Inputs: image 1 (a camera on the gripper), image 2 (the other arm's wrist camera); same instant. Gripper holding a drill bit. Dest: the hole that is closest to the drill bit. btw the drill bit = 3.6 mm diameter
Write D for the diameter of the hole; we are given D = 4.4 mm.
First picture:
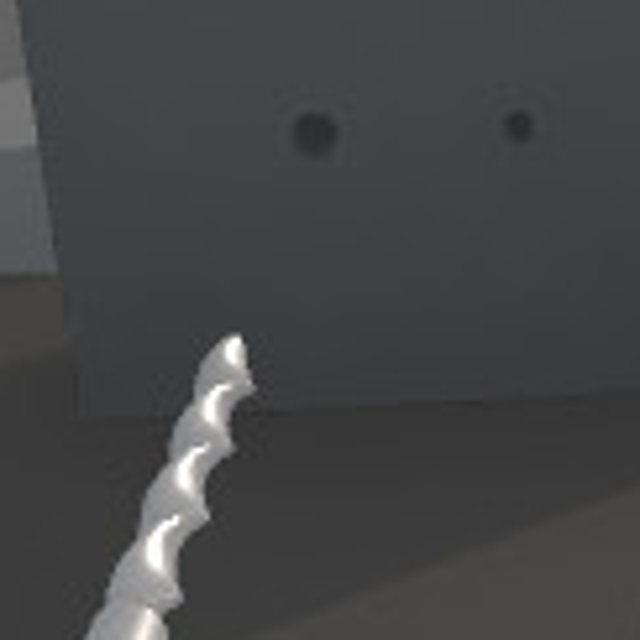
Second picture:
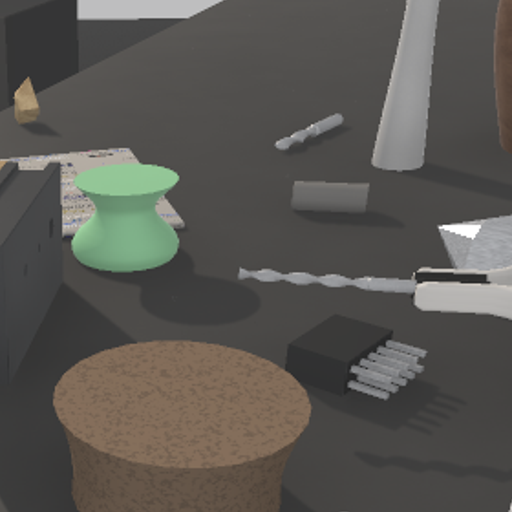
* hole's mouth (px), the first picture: (314, 136)
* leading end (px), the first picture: (234, 360)
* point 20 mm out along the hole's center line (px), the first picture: (301, 196)
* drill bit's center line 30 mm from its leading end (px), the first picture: (148, 584)
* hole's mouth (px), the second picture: (25, 270)
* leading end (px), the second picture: (239, 273)
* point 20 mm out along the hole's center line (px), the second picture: (87, 273)
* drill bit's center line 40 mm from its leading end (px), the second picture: (388, 285)
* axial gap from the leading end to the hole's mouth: 65.0 mm
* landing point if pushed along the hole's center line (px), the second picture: (24, 264)
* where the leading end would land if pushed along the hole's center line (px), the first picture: (300, 110)

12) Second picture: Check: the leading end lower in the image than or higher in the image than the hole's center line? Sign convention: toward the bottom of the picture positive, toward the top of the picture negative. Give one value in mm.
-1.9

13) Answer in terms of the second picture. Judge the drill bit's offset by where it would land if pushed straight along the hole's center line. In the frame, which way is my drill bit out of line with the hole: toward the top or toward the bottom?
top

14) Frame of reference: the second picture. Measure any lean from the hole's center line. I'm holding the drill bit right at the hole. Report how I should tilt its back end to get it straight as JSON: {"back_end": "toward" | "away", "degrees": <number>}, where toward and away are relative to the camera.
{"back_end": "away", "degrees": 2.3}

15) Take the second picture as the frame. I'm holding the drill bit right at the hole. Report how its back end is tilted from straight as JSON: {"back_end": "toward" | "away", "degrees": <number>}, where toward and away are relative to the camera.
{"back_end": "toward", "degrees": 2.3}

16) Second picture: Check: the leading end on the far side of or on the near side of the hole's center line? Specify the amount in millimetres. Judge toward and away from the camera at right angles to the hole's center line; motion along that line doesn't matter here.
near side, 2.0 mm

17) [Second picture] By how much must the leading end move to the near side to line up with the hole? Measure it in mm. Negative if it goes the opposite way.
-2.0

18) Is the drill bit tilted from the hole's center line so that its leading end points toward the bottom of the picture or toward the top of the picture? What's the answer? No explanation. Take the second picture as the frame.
up

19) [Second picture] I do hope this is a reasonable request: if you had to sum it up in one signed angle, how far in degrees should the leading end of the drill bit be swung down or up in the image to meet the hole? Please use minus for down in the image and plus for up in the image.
-2.0°

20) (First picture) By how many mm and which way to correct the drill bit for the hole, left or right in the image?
1.1 mm right

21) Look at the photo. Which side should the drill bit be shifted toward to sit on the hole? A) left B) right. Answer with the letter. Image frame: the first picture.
B
